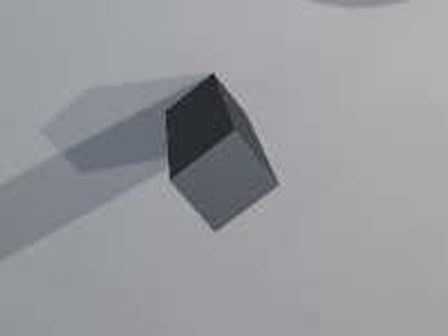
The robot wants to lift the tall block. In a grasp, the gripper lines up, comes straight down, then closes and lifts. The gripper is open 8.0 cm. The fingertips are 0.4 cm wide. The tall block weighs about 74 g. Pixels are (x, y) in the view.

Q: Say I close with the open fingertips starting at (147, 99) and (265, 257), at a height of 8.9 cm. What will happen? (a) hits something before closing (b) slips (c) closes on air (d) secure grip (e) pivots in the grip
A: d
